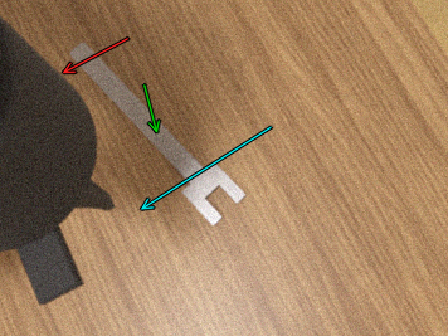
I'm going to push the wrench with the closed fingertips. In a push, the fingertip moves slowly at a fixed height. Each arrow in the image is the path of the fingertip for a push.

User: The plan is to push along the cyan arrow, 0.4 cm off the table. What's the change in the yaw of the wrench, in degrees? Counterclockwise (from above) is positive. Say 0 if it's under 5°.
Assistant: -36
